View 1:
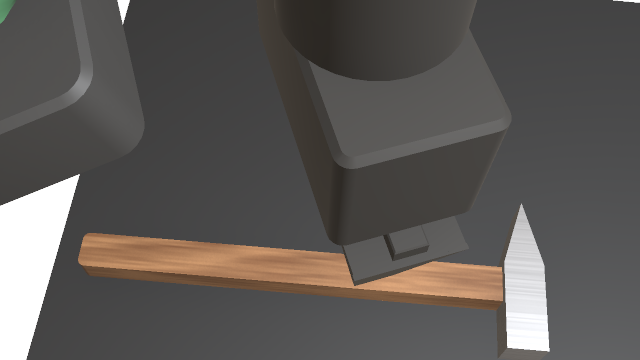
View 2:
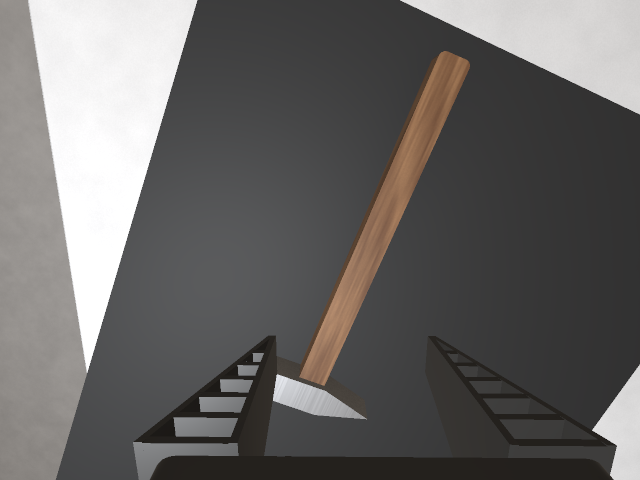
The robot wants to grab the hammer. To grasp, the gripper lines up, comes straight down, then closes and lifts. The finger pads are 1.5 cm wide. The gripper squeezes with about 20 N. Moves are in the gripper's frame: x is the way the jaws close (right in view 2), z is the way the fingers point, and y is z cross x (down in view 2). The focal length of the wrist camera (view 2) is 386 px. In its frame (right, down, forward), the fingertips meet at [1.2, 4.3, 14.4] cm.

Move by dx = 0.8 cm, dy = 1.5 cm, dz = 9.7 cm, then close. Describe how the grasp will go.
The fingers miss it, and close on air.

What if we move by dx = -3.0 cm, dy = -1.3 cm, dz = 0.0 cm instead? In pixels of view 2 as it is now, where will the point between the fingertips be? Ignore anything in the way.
[270, 320]

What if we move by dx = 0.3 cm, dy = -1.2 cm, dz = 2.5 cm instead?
[354, 297]
